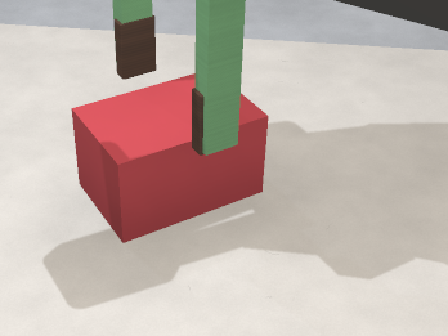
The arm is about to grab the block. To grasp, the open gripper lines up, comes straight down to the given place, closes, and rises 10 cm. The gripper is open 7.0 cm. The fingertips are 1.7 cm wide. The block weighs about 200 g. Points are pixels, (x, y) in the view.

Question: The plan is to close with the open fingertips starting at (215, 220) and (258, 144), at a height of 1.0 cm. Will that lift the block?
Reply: No.
